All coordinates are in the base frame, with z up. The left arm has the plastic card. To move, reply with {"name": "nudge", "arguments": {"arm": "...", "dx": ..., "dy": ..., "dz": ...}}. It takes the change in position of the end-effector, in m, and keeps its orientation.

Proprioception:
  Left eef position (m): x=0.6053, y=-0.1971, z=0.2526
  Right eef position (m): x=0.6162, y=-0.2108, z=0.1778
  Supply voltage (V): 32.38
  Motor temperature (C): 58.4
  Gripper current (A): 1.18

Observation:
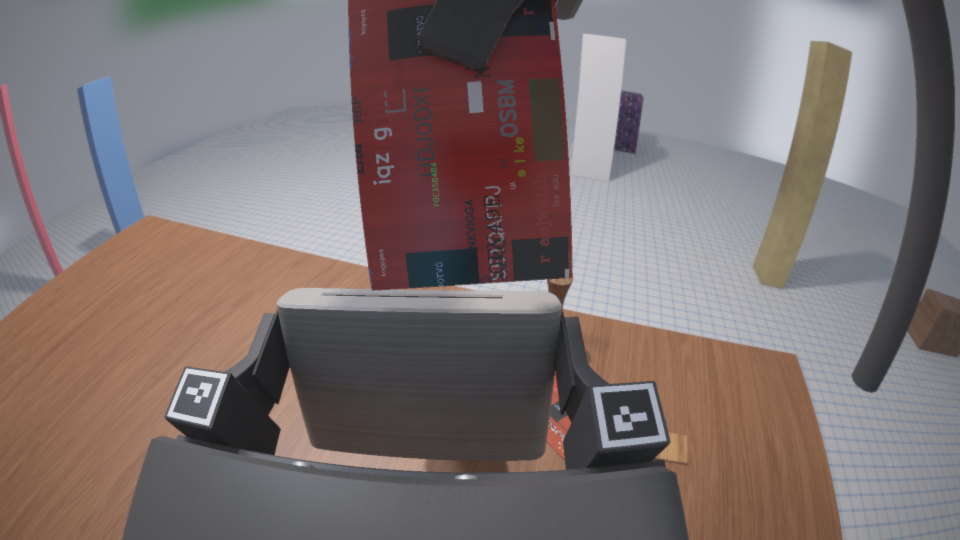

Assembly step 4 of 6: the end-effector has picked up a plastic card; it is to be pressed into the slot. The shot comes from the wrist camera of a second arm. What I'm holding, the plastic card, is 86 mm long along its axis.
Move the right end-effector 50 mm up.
{"name": "nudge", "arguments": {"arm": "right", "dx": 0.0000, "dy": 0.0000, "dz": 0.0500}}
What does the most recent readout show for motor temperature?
58.4 C
